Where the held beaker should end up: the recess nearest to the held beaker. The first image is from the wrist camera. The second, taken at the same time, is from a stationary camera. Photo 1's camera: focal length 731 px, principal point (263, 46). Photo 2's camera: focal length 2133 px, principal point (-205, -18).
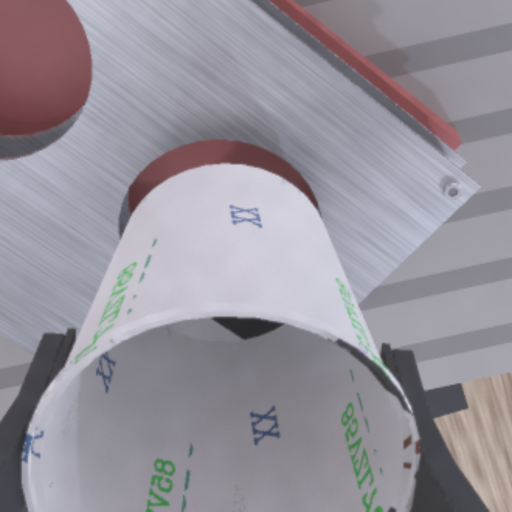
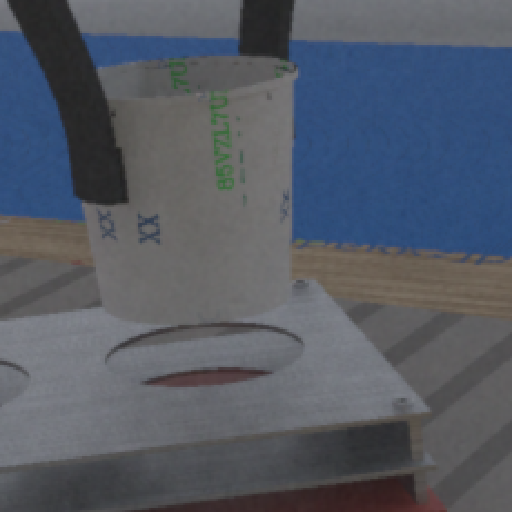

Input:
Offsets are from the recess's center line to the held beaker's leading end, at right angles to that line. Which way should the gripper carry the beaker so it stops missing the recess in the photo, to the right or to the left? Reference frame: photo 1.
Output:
It should carry it to the left.
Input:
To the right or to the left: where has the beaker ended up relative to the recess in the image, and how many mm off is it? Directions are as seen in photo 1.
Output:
To the right, 1.8 mm
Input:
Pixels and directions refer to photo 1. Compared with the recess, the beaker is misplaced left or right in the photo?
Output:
Right
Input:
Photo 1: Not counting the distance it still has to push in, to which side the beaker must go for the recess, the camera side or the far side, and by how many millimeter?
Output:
To the far side, 2.5 mm.
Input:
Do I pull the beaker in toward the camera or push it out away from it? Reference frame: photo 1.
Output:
Push it out away from the camera, 2.5 mm.
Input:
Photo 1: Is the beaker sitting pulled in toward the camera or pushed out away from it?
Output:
Pulled in toward the camera, 2.5 mm.
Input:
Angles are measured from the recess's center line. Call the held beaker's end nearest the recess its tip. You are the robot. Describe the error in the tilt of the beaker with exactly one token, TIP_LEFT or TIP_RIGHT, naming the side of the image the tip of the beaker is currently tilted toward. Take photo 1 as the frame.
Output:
TIP_LEFT
